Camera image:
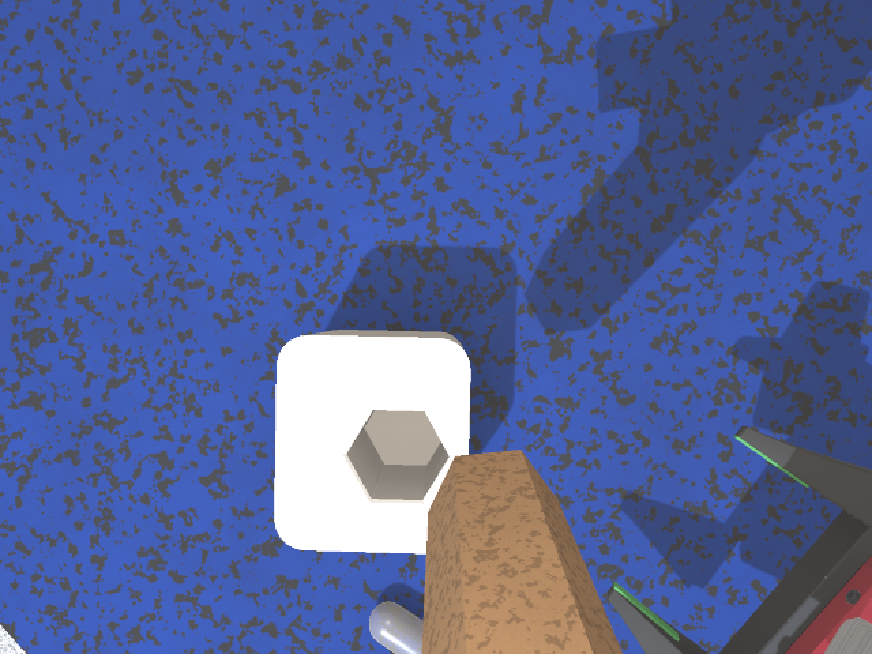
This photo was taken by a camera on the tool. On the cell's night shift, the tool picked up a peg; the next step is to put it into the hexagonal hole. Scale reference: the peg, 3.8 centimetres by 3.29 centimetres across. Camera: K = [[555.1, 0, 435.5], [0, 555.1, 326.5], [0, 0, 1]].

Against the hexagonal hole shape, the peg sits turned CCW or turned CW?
CCW
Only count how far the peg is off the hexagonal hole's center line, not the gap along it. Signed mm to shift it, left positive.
31 mm
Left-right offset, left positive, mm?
-31 mm
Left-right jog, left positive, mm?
31 mm
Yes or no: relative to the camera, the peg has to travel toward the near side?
Yes
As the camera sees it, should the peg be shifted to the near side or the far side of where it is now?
the near side
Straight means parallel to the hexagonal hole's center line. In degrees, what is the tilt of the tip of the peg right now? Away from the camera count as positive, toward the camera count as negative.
-9.1°
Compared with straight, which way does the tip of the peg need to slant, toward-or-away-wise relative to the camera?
Away from the camera
